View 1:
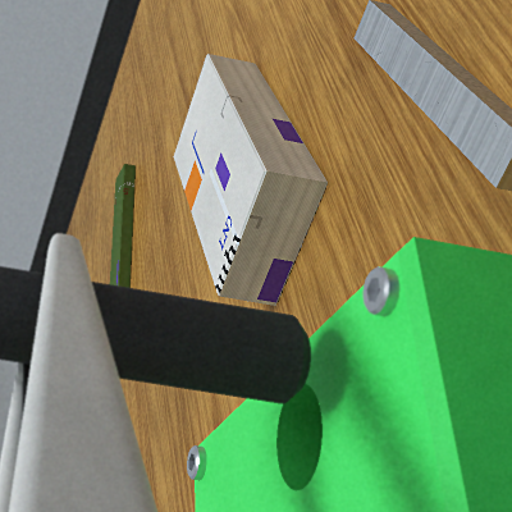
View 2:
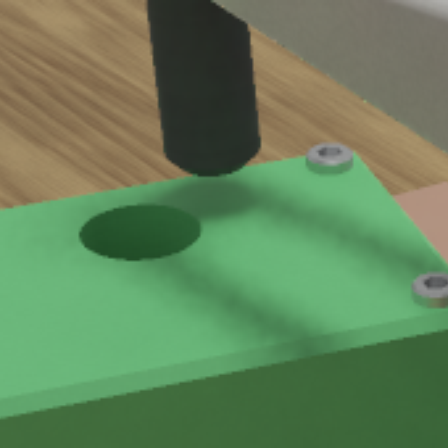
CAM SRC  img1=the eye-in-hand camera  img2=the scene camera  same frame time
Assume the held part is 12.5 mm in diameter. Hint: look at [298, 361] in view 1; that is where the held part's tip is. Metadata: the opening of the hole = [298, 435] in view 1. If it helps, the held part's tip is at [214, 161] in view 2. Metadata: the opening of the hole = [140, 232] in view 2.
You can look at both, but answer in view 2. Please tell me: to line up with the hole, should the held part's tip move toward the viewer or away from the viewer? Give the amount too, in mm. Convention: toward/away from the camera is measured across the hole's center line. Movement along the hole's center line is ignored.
toward, 8.9 mm

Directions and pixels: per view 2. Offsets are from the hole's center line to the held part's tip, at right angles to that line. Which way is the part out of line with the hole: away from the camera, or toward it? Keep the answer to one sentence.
It is out of line away from the camera.

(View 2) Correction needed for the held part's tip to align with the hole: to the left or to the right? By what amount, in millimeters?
left, 10.1 mm

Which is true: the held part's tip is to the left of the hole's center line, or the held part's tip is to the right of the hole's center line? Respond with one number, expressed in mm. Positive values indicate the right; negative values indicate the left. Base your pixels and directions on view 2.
10.1

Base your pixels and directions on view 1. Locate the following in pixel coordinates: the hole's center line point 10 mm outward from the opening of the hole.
[234, 426]

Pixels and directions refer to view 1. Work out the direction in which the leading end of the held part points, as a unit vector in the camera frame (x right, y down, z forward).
[0.98, 0.17, 0.09]

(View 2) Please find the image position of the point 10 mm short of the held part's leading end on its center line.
[206, 89]

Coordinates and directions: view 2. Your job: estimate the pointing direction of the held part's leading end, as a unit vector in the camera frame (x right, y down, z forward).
[0.03, 0.81, 0.59]

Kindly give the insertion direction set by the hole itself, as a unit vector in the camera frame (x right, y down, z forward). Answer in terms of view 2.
[-0.01, 0.81, 0.59]

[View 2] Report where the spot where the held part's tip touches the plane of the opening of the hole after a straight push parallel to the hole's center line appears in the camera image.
[216, 196]

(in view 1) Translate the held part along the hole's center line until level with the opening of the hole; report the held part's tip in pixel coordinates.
[330, 366]
